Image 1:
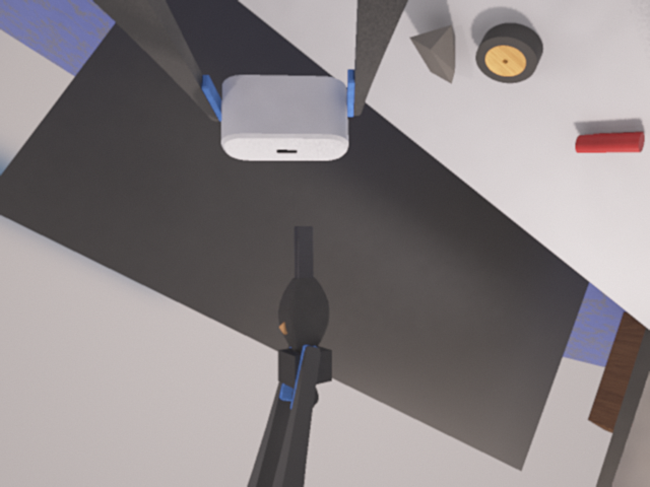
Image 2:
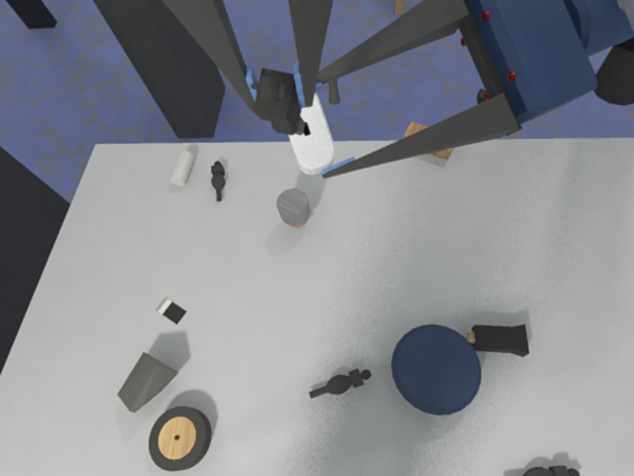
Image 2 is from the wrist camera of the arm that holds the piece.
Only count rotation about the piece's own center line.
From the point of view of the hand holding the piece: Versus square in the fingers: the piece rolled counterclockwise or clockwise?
Clockwise

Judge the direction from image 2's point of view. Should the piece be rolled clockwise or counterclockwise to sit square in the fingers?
Counterclockwise

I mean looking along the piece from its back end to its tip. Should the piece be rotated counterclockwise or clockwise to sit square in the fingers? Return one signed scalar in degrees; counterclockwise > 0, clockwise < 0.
+16

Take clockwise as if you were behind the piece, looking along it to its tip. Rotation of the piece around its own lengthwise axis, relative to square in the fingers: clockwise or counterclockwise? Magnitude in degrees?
Clockwise, 16 deg
